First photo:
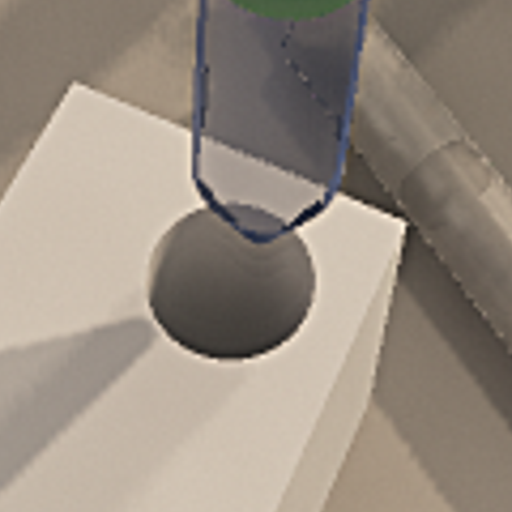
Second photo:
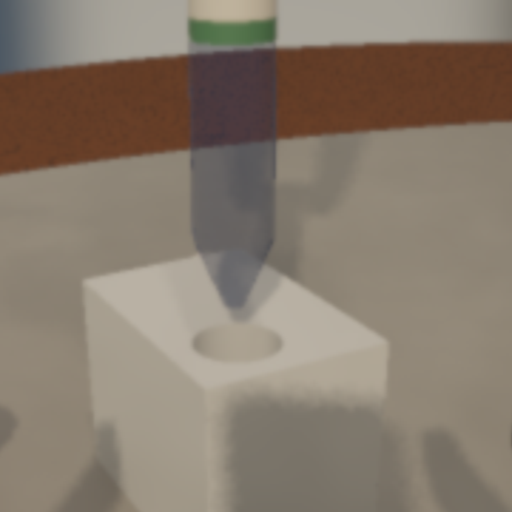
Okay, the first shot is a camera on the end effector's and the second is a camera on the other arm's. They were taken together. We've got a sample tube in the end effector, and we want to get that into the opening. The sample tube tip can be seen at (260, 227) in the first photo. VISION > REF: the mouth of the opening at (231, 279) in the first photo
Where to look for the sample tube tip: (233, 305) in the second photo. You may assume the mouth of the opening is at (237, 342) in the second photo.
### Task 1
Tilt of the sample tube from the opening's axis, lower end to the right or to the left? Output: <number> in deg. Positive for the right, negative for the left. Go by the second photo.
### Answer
0
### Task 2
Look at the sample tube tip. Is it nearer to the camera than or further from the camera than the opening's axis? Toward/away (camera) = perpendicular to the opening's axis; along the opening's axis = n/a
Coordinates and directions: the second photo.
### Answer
Nearer
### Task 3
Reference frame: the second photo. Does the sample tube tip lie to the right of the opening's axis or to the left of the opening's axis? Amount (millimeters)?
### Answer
Left, 0.7 mm
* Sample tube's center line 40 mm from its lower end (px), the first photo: (279, 38)
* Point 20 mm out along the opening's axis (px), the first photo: (237, 197)
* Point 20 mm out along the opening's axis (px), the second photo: (236, 256)
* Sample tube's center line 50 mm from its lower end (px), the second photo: (232, 70)
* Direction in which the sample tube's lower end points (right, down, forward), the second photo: [0.00, 0.86, 0.52]
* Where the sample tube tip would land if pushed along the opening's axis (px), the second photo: (234, 349)
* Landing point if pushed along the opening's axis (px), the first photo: (256, 268)
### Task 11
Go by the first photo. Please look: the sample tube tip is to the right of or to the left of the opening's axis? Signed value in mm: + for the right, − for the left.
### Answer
2.9
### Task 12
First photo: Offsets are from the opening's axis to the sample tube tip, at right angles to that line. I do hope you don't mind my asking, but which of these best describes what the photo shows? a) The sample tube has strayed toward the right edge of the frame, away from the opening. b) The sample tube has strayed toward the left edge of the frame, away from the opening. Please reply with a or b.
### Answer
a
